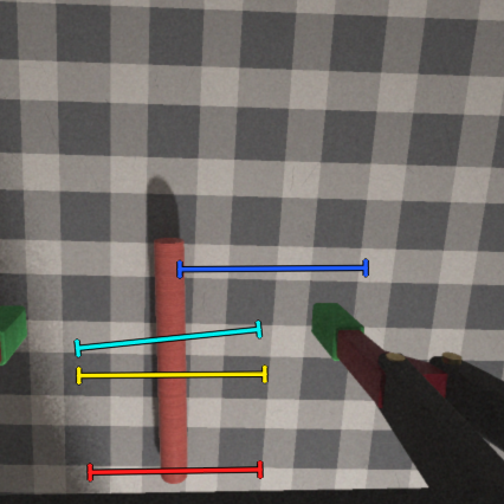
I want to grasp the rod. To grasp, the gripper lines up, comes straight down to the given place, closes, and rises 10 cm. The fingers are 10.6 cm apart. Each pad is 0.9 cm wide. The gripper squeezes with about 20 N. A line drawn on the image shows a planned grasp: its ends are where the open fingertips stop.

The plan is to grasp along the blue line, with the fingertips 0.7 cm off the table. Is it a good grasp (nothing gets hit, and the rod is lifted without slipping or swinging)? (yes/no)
no
